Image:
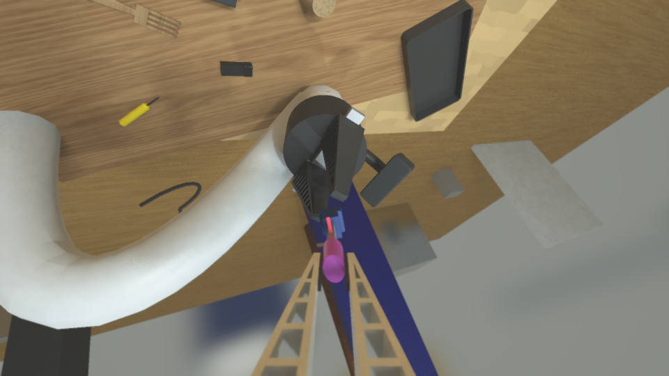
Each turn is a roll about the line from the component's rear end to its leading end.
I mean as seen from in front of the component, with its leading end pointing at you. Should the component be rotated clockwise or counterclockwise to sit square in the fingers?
Counterclockwise
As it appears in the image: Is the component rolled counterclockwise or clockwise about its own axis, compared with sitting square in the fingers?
Counterclockwise
